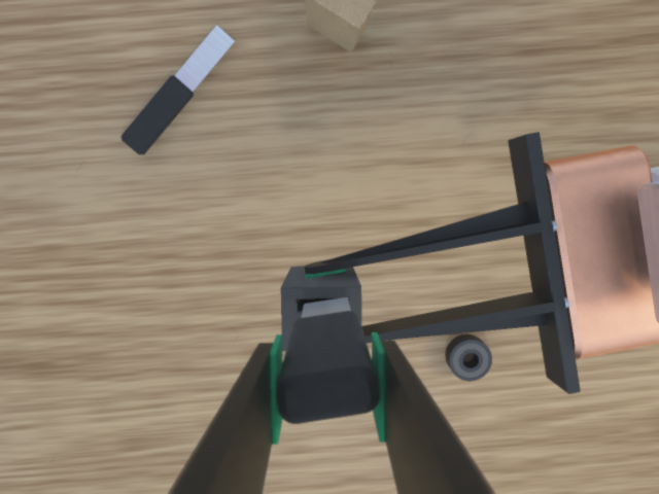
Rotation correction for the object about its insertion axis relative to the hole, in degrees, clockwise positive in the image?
+8
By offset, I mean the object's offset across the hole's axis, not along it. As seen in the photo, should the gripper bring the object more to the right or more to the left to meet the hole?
It should bring it more to the left.
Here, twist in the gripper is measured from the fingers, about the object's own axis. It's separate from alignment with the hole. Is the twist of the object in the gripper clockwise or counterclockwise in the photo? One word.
counterclockwise
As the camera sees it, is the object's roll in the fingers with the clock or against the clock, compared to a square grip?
against the clock
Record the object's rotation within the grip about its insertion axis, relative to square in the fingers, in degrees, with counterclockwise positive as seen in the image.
+8°
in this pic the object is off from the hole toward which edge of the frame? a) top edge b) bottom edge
a
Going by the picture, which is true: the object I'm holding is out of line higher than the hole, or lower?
higher
